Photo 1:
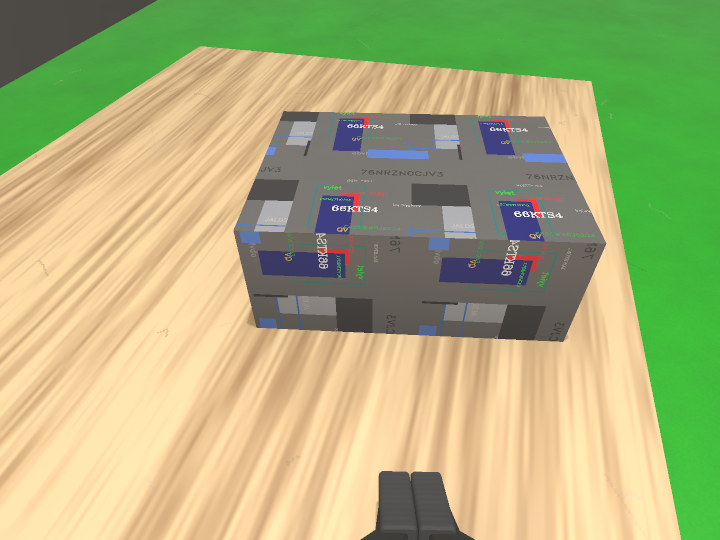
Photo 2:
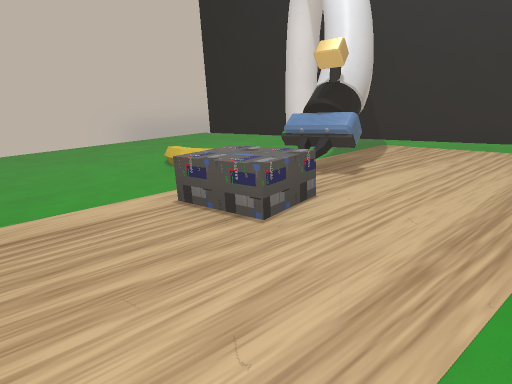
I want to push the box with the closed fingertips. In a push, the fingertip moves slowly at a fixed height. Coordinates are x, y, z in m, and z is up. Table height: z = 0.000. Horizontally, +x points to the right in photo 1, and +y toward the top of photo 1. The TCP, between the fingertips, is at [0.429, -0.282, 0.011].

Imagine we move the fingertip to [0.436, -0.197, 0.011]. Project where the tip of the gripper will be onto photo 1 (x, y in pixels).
[410, 261]

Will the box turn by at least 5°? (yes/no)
no
